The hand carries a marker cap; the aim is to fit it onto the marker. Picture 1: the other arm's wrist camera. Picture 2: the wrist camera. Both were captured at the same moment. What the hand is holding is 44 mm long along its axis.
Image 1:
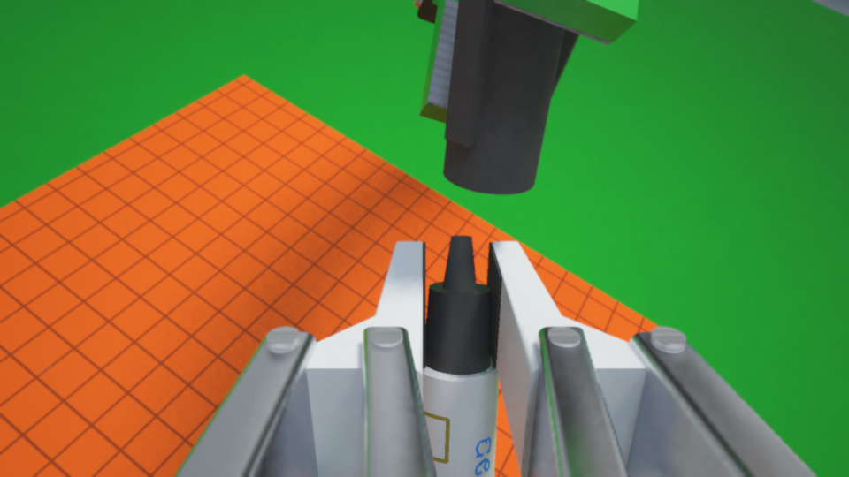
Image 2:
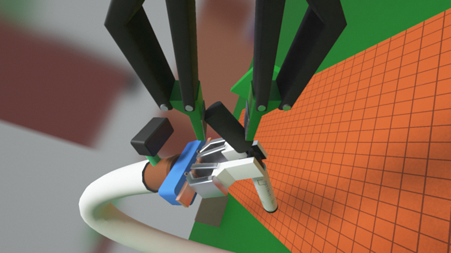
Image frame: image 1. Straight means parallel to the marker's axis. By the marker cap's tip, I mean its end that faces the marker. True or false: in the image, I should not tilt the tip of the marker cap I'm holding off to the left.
True
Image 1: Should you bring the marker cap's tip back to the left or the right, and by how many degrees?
The right, 5°
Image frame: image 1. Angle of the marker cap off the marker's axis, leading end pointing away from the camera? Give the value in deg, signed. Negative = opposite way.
19
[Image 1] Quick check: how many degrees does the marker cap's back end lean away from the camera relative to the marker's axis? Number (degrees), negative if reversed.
-19
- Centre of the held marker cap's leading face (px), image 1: (488, 178)
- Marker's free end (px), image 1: (461, 236)
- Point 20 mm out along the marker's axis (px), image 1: (465, 141)
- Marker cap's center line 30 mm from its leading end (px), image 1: (511, 22)
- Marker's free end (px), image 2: (250, 149)
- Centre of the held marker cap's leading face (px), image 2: (244, 144)
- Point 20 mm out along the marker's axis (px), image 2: (245, 134)
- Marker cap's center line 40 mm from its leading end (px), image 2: (215, 113)
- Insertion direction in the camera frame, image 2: [0.32, 0.74, 0.59]
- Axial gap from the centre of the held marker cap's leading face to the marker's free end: 13 mm
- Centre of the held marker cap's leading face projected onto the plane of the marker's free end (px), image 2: (248, 153)
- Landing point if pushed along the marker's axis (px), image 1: (485, 237)
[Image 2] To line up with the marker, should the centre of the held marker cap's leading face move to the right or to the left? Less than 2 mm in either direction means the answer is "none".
Right
